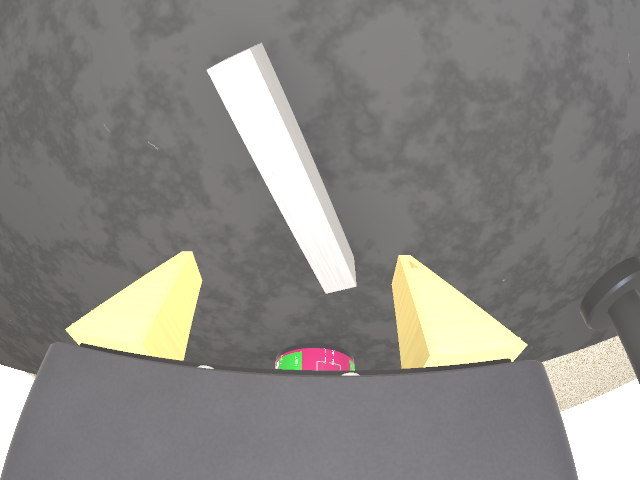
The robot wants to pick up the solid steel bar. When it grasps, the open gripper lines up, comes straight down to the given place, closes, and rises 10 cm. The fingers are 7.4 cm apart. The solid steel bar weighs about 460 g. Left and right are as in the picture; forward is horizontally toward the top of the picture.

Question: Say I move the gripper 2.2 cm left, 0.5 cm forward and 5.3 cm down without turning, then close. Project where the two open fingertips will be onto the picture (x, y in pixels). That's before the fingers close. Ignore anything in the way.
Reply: (187, 185) and (332, 183)

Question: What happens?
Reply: It's held firmly, and lifts cleanly.
